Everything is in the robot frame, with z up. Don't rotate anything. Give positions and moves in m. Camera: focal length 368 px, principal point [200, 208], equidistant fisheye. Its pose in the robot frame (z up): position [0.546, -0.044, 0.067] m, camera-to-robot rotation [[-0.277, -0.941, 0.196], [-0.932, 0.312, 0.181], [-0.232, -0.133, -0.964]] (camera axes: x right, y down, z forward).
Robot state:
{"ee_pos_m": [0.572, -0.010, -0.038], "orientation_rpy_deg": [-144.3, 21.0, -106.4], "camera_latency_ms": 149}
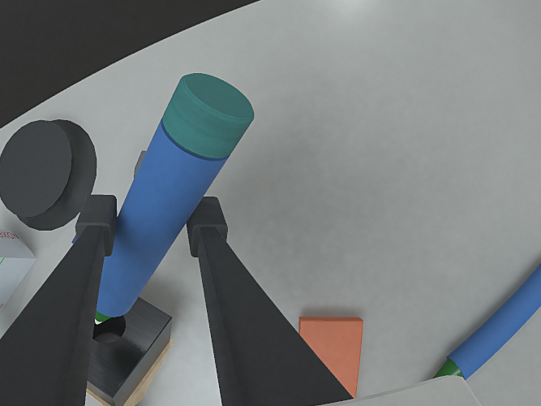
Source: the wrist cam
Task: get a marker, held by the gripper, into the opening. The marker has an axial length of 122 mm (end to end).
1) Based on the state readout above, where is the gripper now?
[0.572, -0.010, -0.038]

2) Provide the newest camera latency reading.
149 ms
